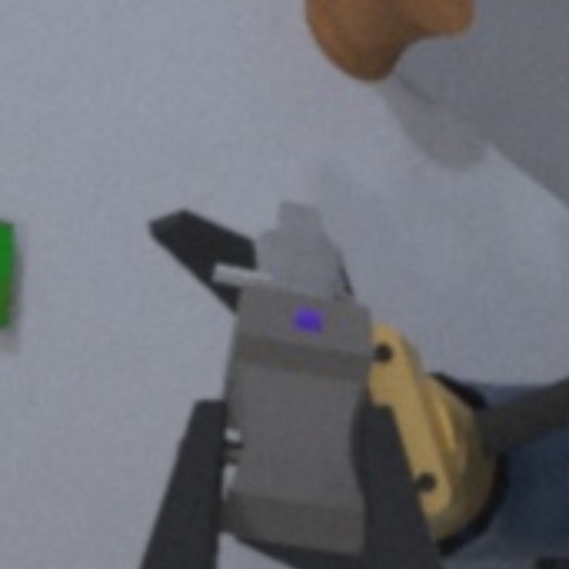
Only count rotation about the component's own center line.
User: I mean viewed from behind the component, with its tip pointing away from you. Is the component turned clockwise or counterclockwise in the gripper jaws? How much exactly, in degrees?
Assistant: clockwise, 10 deg
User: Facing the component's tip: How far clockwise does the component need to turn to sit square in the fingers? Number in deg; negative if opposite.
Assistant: 10
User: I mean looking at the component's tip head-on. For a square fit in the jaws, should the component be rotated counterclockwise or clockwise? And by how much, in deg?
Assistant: clockwise, 10 deg
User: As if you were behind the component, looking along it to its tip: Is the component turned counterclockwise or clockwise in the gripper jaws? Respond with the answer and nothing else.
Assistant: clockwise
